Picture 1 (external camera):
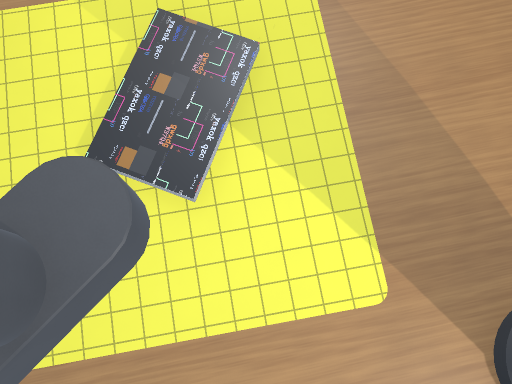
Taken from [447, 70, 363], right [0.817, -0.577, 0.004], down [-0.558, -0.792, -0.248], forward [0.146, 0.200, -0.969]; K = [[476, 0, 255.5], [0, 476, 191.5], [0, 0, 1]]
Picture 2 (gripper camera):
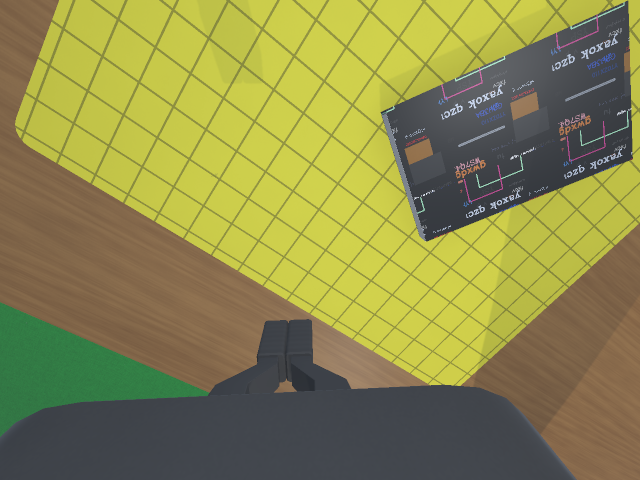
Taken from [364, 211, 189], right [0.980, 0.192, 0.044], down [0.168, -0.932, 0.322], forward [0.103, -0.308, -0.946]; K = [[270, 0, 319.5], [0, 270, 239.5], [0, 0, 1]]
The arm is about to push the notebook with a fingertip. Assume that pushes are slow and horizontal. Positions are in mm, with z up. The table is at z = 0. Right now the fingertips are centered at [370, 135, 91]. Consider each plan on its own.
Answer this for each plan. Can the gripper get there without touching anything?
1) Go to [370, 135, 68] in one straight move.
Yes.
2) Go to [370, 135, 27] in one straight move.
Yes.
